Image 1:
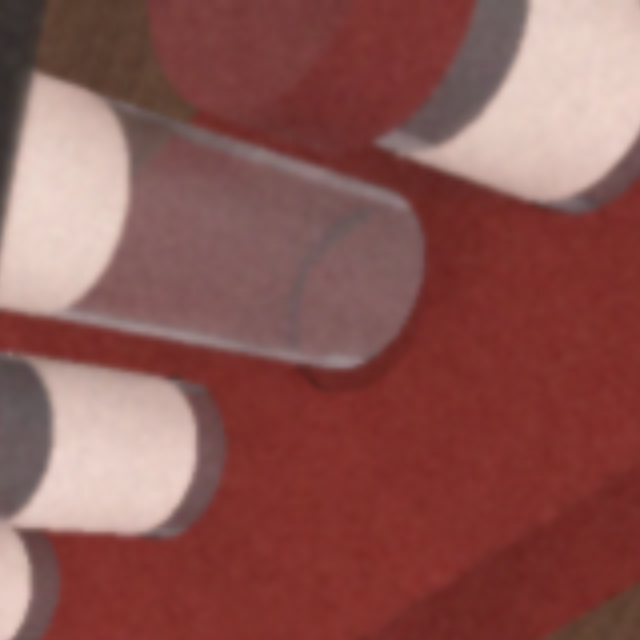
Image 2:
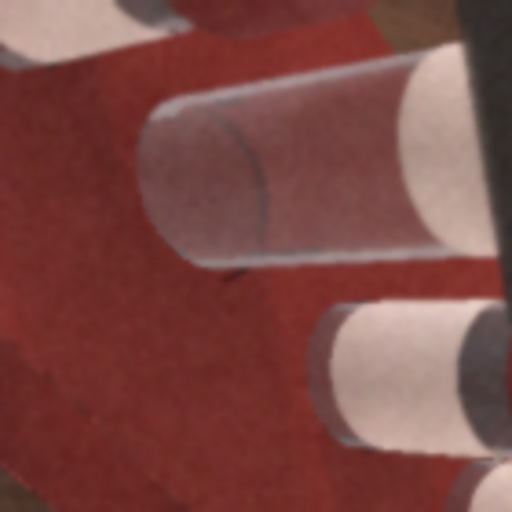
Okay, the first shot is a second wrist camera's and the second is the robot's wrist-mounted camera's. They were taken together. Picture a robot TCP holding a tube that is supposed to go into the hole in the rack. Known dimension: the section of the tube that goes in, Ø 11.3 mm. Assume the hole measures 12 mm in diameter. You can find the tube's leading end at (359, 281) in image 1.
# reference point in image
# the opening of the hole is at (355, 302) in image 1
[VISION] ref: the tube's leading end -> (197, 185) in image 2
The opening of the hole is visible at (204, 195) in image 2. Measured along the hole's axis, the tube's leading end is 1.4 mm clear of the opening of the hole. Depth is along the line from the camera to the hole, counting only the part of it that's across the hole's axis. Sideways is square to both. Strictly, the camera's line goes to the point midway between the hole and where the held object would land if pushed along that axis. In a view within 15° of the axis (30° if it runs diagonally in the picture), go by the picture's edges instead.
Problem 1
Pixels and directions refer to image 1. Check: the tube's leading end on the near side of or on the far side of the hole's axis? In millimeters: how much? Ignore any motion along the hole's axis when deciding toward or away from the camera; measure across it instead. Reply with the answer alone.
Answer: 0.6 mm to the near side
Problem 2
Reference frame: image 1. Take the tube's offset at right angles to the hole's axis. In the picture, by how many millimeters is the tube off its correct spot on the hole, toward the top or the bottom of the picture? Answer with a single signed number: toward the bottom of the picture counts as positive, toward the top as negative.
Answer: -1.3 mm
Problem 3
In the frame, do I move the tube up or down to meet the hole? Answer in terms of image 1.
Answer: down
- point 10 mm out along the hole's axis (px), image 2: (267, 188)
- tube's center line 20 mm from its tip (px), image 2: (331, 169)
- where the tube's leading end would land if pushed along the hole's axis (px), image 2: (189, 186)
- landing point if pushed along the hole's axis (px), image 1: (368, 284)
